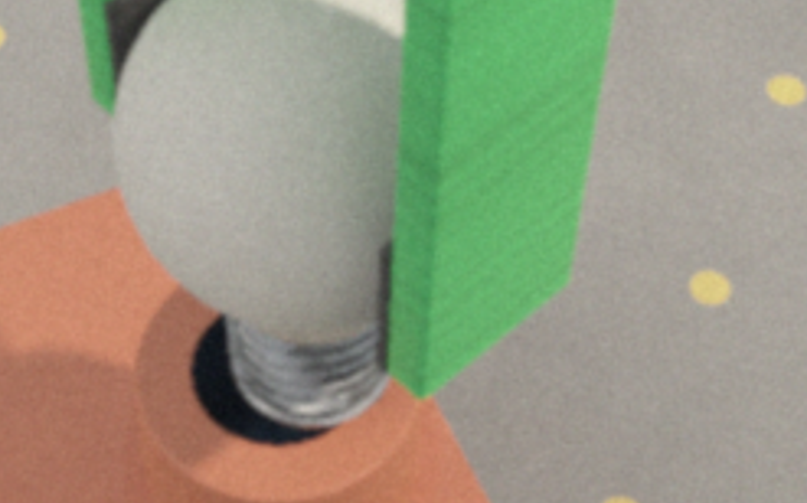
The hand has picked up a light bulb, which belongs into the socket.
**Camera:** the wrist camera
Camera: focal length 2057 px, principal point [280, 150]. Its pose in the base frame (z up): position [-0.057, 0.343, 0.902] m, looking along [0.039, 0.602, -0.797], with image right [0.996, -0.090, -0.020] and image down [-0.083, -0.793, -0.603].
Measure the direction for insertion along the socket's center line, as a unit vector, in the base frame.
[0.00, 0.00, -1.00]

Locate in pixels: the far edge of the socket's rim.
[277, 293]

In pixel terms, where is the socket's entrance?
[278, 368]

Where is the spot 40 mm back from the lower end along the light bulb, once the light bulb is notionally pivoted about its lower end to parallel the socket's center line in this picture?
[308, 56]

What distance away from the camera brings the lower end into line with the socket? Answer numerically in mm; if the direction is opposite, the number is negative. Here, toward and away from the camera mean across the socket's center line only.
-0.1

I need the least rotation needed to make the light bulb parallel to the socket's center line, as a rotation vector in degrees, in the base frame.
[0, 0, 0]

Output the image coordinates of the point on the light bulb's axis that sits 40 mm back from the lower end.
[308, 56]

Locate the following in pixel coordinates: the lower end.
[312, 359]

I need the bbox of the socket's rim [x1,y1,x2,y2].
[189, 293, 367, 446]
